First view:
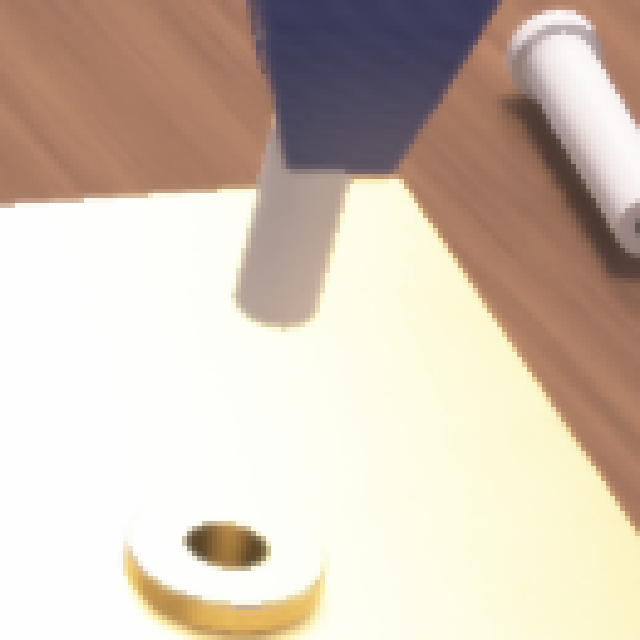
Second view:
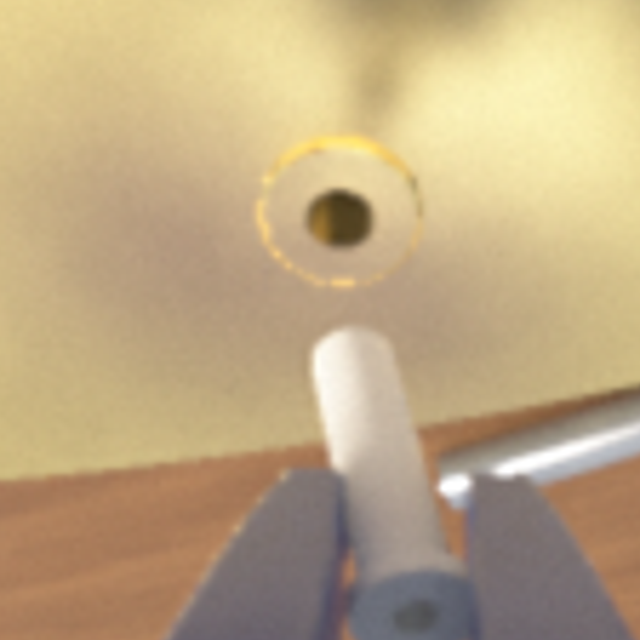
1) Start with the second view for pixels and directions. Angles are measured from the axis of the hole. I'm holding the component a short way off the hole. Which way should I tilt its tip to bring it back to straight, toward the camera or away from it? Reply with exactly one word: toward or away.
toward
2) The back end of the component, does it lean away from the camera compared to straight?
No
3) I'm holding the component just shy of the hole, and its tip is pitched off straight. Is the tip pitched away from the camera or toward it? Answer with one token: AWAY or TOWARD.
AWAY
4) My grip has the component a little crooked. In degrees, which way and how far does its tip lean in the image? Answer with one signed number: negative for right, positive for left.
10°
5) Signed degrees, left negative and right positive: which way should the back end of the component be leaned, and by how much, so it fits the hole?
-10°
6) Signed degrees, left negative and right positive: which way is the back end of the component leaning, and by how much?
+10°
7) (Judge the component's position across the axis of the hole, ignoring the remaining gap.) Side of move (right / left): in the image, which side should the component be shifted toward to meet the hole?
Left
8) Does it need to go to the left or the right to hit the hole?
left
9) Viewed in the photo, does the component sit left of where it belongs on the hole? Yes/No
No
